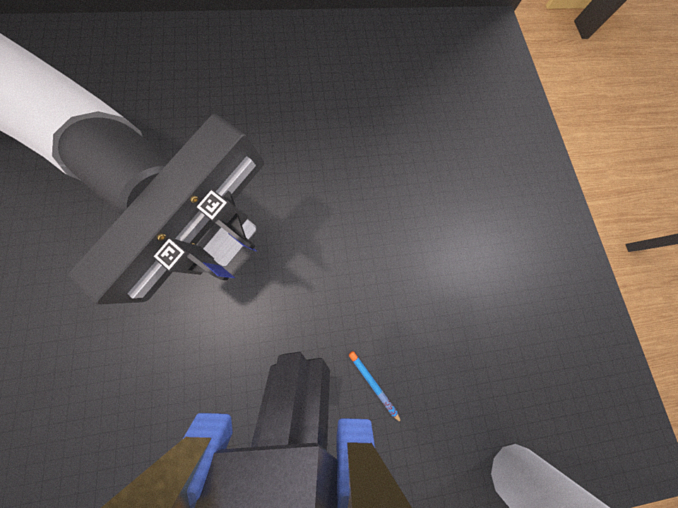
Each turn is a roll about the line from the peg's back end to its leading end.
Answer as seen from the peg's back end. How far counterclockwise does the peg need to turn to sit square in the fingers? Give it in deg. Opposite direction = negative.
-20
